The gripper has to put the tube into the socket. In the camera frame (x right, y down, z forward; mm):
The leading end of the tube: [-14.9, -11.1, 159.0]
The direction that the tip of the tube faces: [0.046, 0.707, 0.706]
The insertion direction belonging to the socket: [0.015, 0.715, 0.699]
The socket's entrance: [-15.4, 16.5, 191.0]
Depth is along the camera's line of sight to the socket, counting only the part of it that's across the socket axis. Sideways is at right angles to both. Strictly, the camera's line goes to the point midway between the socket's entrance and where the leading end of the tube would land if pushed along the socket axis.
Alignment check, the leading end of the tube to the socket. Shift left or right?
left

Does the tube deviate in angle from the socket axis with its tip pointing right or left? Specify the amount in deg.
right, 2°

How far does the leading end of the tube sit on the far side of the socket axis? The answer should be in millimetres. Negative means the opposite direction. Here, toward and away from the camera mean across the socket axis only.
-3.7

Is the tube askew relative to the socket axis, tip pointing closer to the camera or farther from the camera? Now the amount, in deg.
0°
